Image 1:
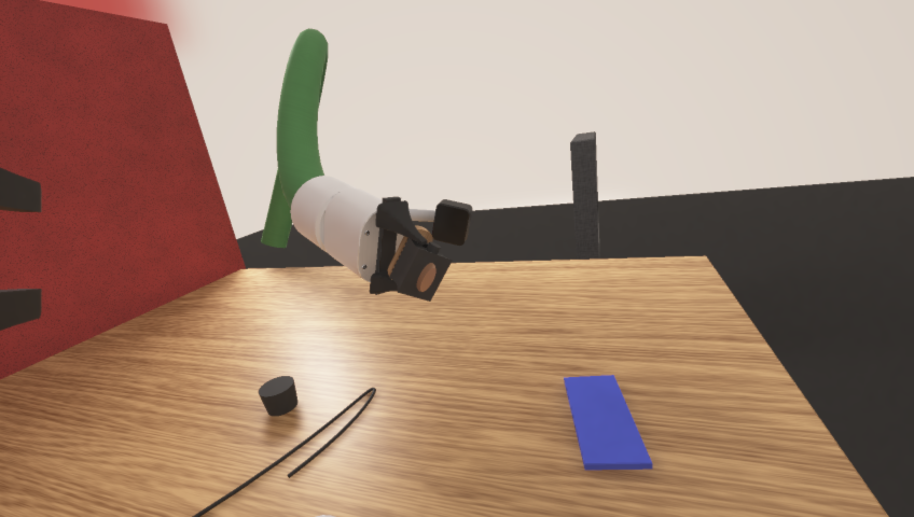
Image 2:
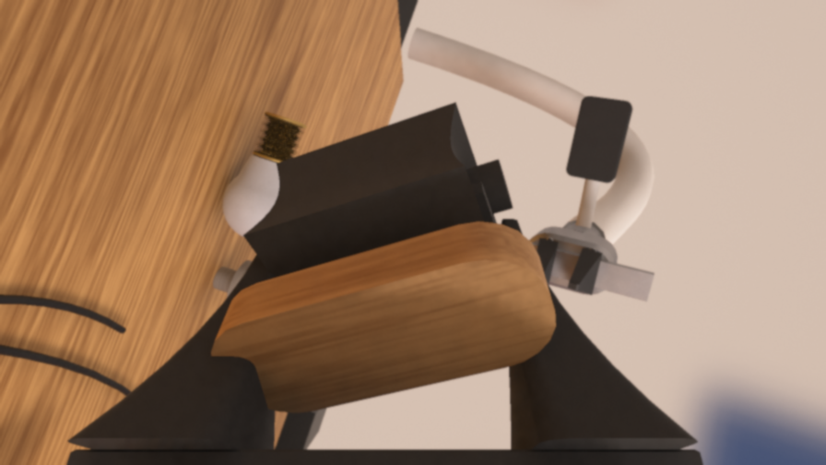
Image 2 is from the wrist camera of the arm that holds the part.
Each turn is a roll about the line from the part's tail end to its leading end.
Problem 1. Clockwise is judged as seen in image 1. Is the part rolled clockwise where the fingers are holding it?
yes
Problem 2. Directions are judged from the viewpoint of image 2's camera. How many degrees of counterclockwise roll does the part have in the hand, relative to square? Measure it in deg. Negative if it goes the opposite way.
20
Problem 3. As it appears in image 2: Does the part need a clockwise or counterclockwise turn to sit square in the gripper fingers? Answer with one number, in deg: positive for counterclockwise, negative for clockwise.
-20
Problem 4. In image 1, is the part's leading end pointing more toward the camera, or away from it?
toward
